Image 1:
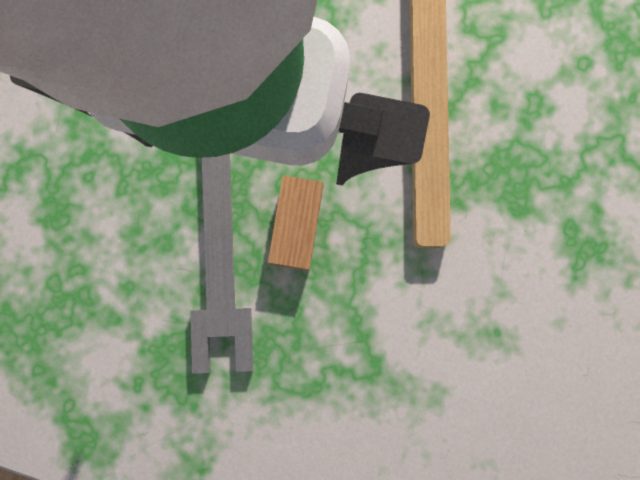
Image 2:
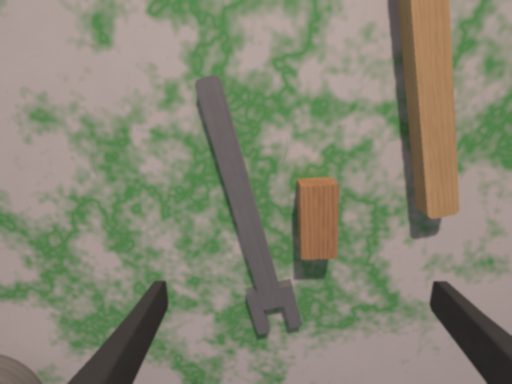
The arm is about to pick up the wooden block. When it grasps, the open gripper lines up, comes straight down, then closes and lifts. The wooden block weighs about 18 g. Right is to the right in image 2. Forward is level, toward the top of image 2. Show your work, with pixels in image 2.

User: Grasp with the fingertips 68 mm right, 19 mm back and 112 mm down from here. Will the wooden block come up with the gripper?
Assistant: Open fingertips: [312, 224] and [444, 223]
Their height above the table: 16 mm
Way in: a finger hits the wooden block at [313, 221].
Answer: No.
